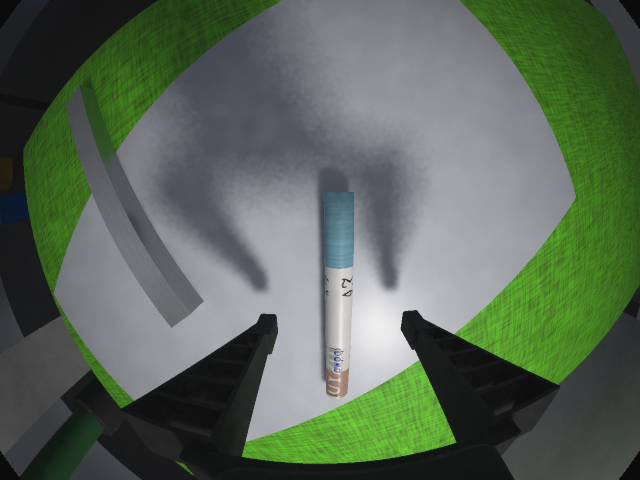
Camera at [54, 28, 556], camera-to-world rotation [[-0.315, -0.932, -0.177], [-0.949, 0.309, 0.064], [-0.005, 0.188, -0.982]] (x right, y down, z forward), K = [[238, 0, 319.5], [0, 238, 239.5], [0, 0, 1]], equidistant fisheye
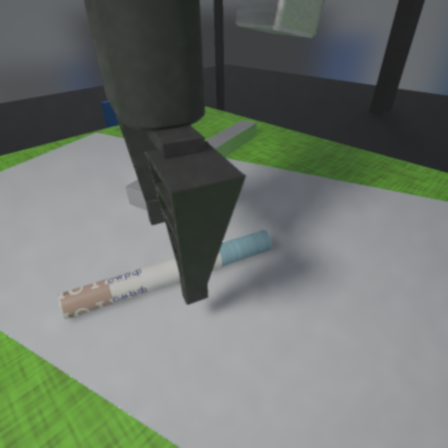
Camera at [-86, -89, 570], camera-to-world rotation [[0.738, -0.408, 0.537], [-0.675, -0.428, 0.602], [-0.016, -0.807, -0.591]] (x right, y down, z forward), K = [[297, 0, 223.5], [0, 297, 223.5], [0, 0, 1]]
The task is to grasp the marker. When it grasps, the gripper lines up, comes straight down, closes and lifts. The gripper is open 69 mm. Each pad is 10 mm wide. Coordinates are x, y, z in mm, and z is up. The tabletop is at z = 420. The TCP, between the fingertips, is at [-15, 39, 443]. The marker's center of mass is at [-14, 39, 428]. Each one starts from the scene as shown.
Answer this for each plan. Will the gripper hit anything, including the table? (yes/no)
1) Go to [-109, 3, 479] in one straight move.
no
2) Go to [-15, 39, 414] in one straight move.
yes
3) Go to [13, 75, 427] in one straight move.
yes
